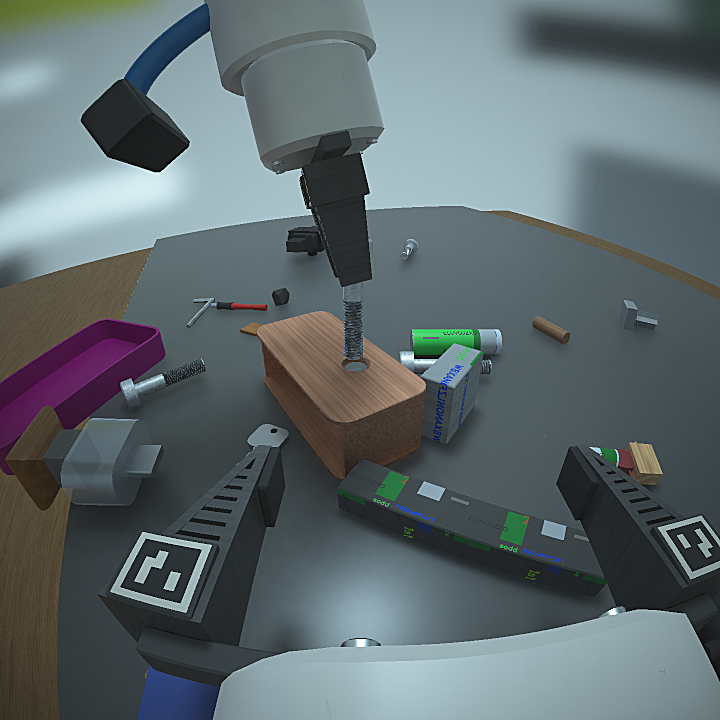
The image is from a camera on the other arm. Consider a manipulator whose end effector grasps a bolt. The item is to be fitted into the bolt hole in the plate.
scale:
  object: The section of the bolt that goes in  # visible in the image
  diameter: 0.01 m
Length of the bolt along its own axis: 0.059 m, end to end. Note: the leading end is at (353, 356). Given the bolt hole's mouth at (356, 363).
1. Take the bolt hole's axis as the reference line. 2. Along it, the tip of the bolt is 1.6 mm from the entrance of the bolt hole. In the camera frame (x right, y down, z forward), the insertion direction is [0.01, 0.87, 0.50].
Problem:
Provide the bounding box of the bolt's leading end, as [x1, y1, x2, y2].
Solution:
[344, 353, 362, 360]
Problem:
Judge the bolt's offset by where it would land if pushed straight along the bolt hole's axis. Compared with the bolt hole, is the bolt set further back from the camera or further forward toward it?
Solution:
Further back
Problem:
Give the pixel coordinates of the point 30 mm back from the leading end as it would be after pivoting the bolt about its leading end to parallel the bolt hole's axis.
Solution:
(352, 302)
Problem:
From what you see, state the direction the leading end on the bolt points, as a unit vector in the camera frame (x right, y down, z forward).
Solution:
[0.00, 0.93, 0.36]
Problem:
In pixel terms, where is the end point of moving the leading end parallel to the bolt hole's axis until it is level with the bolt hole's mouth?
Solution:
(353, 359)
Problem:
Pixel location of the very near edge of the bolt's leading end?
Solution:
(353, 360)
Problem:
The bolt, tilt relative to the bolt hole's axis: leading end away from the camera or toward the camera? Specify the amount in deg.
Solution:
Toward, 9°
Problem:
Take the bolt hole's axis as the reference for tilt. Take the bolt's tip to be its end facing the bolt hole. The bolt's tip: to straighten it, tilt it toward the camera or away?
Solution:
Away, by 9°.
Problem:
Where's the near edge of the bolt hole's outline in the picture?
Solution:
(356, 369)
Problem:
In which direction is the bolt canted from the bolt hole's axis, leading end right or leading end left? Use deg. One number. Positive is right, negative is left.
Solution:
-1
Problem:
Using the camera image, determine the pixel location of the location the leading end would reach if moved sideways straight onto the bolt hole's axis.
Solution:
(355, 361)
